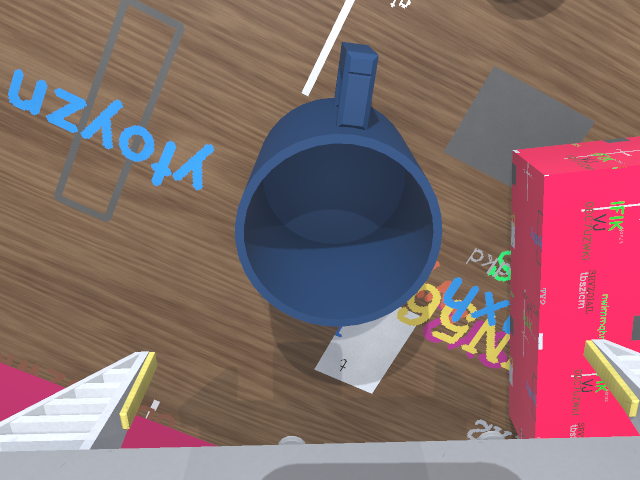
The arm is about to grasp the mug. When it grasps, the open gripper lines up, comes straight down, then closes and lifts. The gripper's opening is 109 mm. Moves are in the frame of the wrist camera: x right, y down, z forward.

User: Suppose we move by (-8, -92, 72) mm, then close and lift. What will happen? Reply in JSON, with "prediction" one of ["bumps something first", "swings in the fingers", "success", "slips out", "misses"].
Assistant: {"prediction": "success"}

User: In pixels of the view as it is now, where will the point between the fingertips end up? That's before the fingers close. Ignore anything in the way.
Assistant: (333, 74)

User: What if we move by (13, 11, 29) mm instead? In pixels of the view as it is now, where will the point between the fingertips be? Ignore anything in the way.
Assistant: (404, 370)

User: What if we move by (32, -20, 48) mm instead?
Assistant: (451, 265)

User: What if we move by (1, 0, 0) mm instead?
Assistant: (372, 353)

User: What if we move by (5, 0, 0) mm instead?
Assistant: (388, 353)
